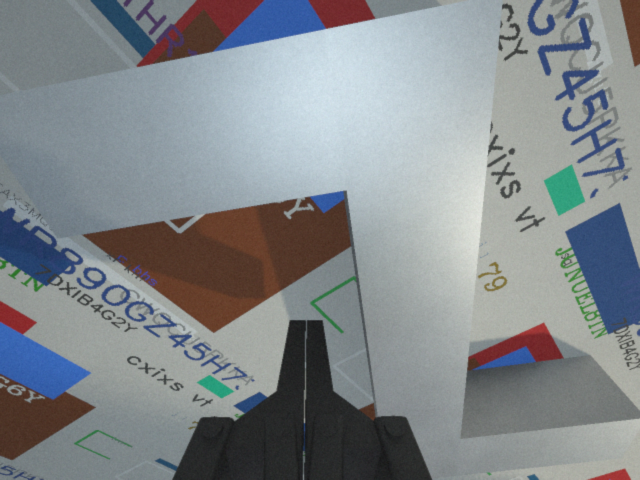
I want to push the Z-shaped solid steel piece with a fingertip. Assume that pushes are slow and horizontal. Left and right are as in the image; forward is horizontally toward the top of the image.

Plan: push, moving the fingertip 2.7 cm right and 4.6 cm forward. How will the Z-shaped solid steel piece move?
It slides, and turns clockwise by about 10° (seen from above).

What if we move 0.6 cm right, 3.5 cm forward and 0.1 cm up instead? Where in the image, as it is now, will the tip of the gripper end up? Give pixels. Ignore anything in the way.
(324, 251)

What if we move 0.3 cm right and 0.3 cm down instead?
(313, 331)
